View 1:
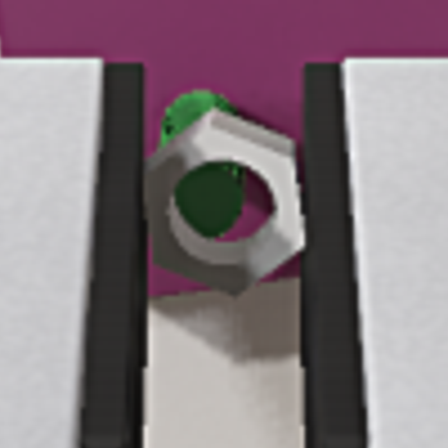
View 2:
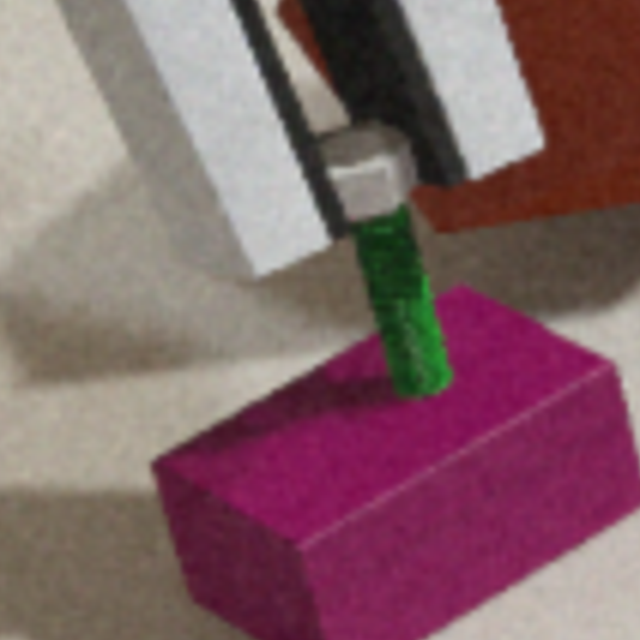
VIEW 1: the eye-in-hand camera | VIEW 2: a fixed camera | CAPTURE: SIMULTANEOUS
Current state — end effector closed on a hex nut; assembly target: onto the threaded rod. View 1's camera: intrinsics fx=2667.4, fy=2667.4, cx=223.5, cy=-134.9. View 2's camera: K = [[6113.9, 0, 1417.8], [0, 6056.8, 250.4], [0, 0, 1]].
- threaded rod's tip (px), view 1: (198, 200)
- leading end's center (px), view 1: (225, 191)
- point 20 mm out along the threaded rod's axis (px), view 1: (195, 290)
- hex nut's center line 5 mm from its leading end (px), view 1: (223, 211)
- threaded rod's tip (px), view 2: (378, 214)
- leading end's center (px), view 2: (361, 195)
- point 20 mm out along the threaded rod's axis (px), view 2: (330, 36)
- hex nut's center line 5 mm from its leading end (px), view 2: (350, 150)
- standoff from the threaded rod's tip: 4 mm
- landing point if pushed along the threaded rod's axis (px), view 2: (369, 227)
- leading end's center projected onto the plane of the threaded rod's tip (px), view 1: (225, 176)
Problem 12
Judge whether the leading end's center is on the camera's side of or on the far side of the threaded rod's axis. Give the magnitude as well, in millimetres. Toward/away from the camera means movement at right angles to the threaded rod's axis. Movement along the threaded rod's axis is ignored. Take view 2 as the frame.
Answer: 2 mm to the camera's side
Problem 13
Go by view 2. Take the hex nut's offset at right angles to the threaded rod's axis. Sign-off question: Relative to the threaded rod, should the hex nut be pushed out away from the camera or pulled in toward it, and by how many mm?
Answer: Out away from the camera, 2 mm
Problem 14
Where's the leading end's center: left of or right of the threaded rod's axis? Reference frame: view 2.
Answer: left
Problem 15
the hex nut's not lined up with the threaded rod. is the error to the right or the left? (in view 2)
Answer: to the left
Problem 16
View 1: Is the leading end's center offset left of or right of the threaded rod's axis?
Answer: right
